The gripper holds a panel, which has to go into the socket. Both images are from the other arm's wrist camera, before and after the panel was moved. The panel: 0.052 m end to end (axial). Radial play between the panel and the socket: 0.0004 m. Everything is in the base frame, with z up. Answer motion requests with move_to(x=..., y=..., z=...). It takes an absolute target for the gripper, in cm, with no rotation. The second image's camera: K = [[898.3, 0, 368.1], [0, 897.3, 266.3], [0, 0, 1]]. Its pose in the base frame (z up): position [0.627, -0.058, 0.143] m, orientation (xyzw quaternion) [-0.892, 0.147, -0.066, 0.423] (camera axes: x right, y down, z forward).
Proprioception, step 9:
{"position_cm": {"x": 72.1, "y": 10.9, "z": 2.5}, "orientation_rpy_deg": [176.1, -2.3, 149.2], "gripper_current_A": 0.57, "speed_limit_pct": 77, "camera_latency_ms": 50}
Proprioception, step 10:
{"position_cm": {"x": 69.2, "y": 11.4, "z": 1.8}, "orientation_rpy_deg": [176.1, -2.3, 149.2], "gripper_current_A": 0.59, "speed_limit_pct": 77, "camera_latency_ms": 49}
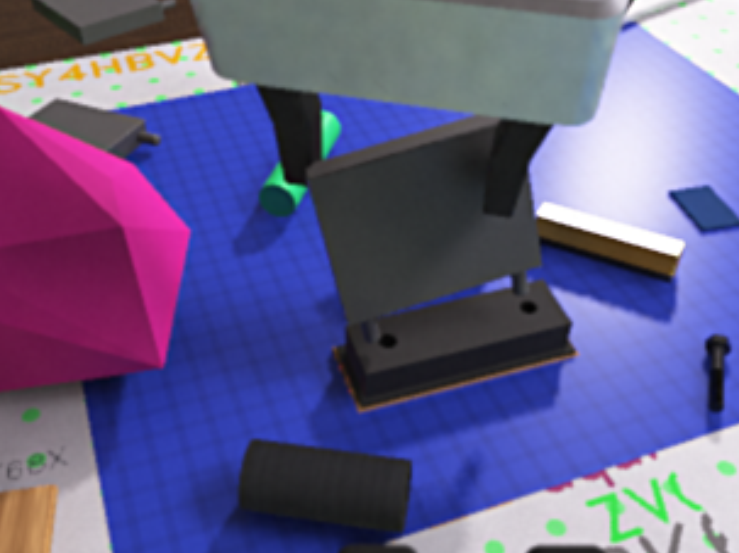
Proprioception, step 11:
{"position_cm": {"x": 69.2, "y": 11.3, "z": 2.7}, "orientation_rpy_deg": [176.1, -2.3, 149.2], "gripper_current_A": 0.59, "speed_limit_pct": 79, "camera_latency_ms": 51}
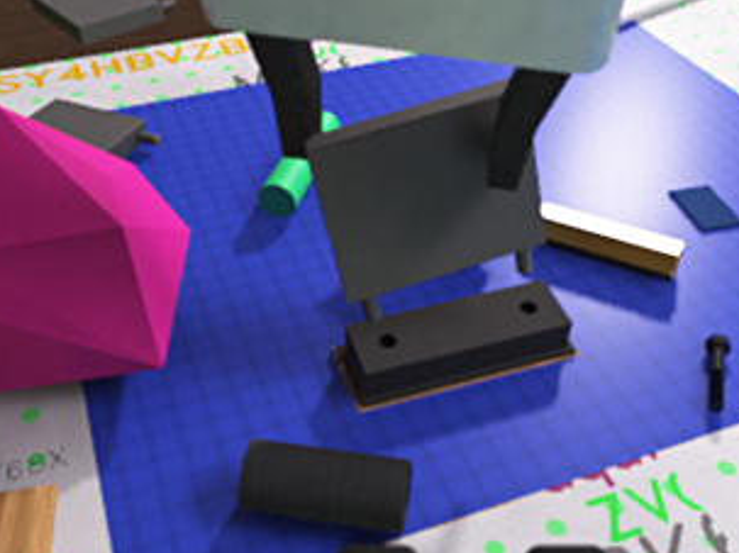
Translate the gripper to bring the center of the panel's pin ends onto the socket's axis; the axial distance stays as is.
move_to(x=69.7, y=11.5, z=2.7)
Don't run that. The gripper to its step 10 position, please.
move_to(x=69.2, y=11.4, z=1.8)
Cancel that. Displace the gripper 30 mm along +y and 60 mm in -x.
move_to(x=63.2, y=14.3, z=2.7)
